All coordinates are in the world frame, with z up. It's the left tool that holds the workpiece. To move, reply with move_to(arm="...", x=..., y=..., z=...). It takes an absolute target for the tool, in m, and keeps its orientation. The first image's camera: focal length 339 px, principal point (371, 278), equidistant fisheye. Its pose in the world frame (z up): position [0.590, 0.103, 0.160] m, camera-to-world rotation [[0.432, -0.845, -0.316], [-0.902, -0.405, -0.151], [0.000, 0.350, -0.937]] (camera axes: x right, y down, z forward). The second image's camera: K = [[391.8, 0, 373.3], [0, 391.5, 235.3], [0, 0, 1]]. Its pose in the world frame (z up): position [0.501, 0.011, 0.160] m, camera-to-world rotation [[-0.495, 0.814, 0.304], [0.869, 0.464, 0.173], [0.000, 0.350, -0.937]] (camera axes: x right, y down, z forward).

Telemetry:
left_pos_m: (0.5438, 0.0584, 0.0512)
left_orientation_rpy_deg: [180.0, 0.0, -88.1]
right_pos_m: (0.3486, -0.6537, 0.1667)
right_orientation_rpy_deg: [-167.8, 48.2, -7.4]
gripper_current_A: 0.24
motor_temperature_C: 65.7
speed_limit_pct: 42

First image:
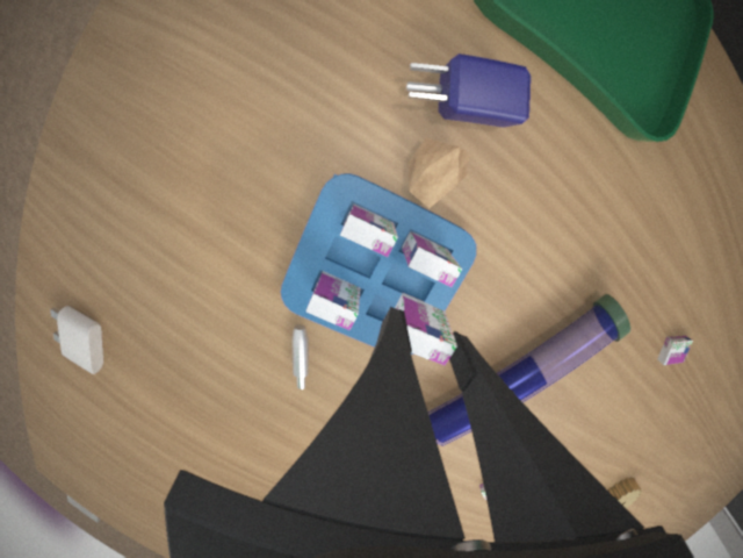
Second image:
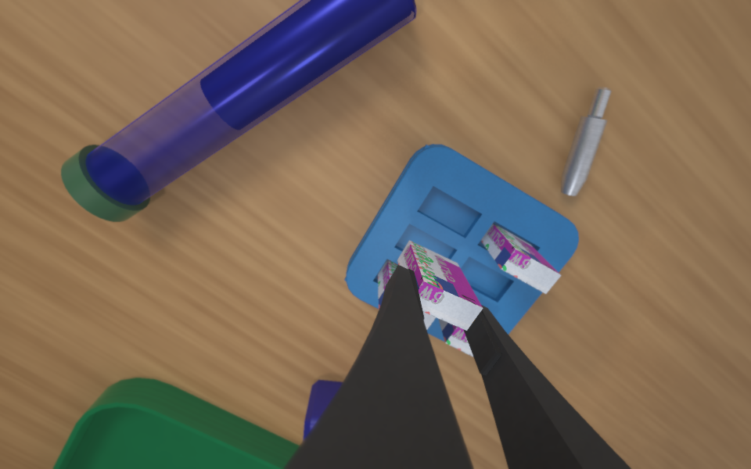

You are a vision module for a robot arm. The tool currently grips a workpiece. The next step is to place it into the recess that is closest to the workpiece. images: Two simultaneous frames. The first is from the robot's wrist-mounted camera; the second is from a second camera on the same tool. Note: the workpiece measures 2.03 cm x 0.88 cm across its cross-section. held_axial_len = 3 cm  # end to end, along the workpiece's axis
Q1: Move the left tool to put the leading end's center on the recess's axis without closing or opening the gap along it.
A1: move_to(arm="left", x=0.5462, y=0.0624, z=0.0512)
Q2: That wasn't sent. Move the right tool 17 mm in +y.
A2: move_to(arm="right", x=0.3486, y=-0.6367, z=0.1667)
